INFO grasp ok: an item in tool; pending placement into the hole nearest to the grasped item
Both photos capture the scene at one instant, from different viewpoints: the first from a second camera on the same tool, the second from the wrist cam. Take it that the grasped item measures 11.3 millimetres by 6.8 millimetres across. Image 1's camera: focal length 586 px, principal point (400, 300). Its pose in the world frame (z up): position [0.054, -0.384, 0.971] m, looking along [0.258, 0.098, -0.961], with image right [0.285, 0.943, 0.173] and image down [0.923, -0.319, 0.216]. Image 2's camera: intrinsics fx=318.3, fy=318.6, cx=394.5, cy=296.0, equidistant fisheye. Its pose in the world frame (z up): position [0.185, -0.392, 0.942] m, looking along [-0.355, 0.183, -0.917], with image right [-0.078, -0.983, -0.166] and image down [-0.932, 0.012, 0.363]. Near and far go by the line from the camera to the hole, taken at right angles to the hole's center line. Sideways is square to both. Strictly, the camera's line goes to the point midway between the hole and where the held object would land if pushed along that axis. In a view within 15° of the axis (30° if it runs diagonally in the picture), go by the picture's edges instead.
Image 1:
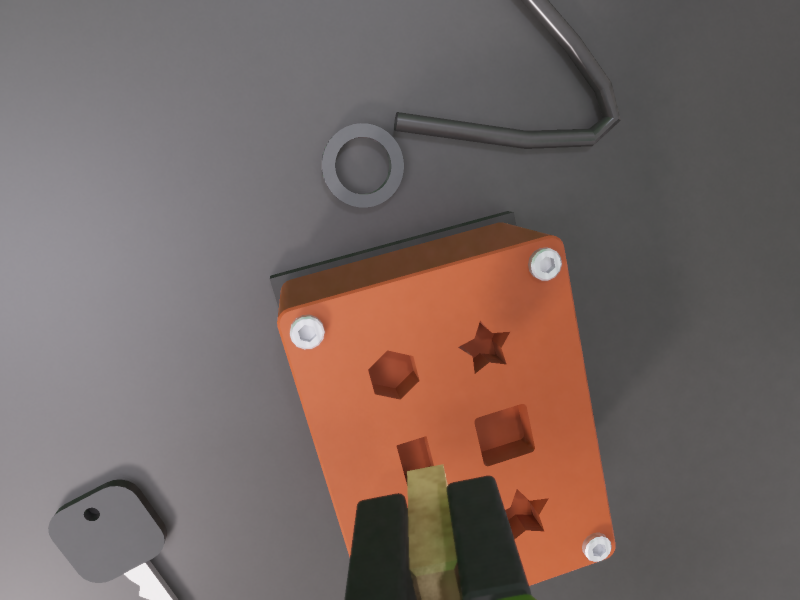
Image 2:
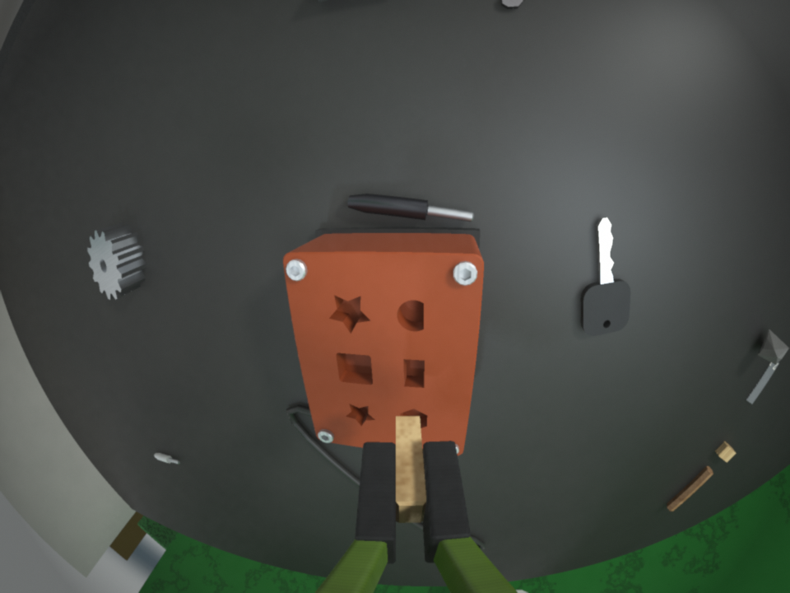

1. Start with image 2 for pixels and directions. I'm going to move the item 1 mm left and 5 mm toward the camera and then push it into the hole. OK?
No. Swing the item's back end 10 deg left, pivoting on its leading end. Then make that move, and slide it straight in.

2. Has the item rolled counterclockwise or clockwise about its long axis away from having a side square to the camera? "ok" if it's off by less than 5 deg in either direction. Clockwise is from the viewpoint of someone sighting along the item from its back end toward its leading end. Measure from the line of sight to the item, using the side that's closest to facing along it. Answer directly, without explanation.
ok
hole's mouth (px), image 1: (417, 463)
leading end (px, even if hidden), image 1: (431, 492)
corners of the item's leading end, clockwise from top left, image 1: (411, 472), (439, 466), (449, 513), (422, 518)
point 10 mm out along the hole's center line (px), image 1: (427, 486)
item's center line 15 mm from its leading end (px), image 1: (435, 541)
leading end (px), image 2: (407, 427)
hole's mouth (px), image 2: (414, 373)
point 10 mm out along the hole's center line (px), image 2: (410, 392)
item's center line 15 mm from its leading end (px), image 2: (408, 468)
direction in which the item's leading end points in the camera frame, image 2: [0.00, -0.42, 0.91]
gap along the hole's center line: 21 mm
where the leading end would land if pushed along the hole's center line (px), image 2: (415, 386)
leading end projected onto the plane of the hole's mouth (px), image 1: (410, 443)
